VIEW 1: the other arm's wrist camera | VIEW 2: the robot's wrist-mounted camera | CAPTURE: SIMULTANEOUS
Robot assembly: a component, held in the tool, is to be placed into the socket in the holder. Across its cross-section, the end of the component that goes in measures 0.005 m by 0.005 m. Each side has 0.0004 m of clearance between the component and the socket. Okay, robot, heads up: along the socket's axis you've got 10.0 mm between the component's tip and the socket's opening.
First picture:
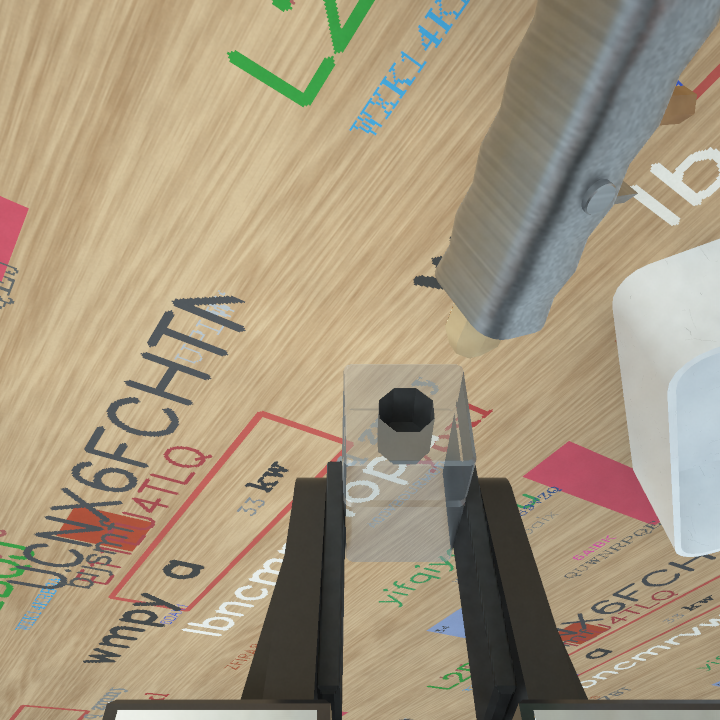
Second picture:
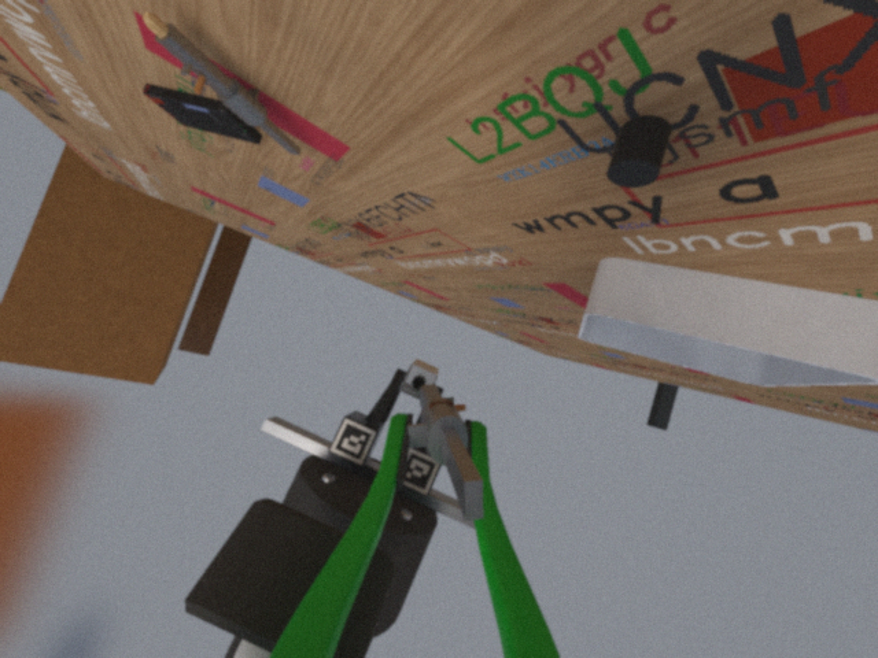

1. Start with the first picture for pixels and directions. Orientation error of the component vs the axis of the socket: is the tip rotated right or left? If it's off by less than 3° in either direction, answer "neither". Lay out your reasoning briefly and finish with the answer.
Tip at (466, 345)
20 mm back along its center line: (557, 147)
If it were straight, that would be at (504, 145)
The difference has a component of 54.1 px right
At about 14.94 px/mm, that's 54.1 / 14.94 = 3.6 mm
Its tail end leans asin(3.6 / 20) = 10° that way, so its tip points left
Final answer: left
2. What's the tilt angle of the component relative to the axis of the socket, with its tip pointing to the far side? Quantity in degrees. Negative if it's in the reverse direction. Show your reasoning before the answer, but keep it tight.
If it were straight, the component would be seen about 44° from end-on
It's seen about 48° from end-on
Its tail end leans 48 - 44 = 4° to the far side, so its tip points to the near side
Final answer: -4
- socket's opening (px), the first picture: (406, 409)
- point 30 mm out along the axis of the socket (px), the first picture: (432, 143)
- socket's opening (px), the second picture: (418, 383)
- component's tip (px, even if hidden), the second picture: (427, 392)
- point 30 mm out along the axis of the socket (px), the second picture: (410, 397)
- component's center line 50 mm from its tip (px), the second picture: (448, 442)
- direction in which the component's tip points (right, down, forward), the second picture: [-0.15, -0.07, 0.99]
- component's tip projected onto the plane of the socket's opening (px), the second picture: (428, 388)
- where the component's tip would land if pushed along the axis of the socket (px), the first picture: (453, 410)
